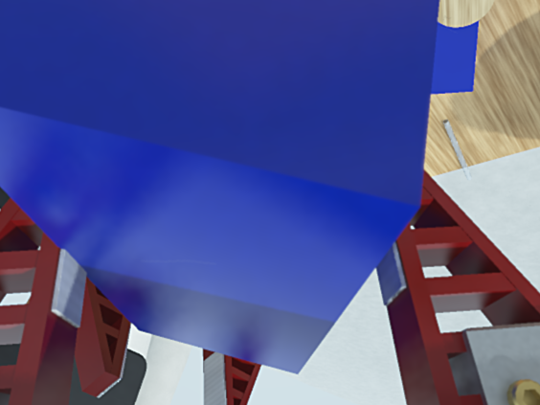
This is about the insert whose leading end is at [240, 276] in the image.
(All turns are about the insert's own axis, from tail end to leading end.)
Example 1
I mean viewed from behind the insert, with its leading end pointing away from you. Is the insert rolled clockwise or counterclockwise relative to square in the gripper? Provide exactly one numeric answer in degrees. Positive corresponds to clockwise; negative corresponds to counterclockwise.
19
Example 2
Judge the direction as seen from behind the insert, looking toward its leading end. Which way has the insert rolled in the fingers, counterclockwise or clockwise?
clockwise
